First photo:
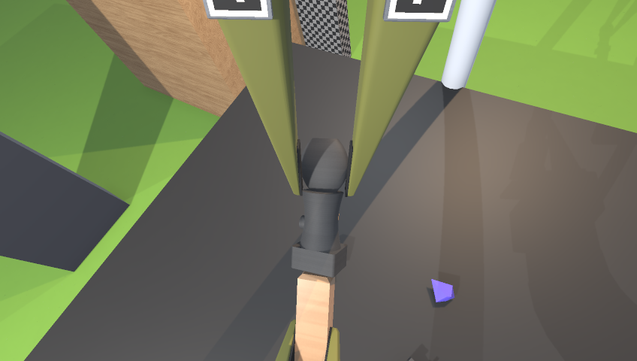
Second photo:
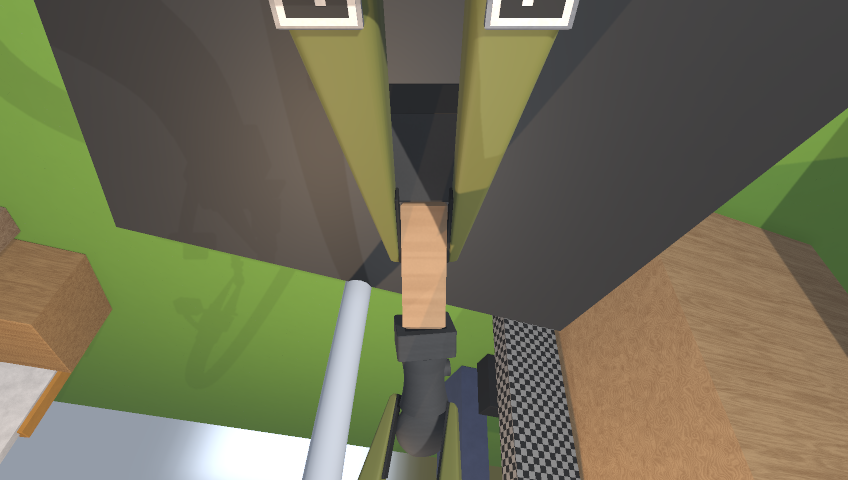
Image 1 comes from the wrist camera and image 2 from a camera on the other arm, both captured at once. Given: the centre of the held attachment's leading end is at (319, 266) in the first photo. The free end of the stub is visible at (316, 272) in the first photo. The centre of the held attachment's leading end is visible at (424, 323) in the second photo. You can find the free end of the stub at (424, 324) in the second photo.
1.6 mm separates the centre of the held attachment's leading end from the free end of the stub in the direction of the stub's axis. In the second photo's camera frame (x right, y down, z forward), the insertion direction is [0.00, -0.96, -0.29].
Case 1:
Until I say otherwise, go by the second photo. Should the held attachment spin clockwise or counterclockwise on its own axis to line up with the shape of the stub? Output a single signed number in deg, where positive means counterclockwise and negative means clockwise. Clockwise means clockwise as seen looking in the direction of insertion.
8
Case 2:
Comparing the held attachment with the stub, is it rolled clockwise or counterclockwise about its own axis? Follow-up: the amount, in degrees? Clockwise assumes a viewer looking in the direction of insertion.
clockwise, 8 deg
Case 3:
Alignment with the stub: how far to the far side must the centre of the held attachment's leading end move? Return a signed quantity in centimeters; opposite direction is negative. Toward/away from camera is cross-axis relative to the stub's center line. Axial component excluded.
-0.41
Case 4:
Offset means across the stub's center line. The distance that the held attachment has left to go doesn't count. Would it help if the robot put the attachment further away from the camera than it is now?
No
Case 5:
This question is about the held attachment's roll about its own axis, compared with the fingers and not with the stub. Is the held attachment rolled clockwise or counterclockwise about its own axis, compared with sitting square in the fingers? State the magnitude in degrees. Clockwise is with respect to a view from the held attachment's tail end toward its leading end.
clockwise, 24 deg
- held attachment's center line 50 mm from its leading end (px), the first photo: (323, 169)
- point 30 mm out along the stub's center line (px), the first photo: (319, 213)
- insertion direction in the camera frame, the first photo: [-0.04, 0.99, 0.10]
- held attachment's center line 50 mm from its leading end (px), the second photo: (424, 424)
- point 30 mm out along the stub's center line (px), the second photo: (424, 388)
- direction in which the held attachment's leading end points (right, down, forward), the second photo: [0.00, -0.96, -0.29]
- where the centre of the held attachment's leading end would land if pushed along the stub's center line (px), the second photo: (424, 319)
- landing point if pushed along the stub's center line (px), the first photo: (319, 269)
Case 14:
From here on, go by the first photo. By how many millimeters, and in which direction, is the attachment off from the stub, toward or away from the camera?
3.9 mm away from the camera
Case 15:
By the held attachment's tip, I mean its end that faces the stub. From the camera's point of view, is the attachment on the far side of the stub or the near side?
The far side
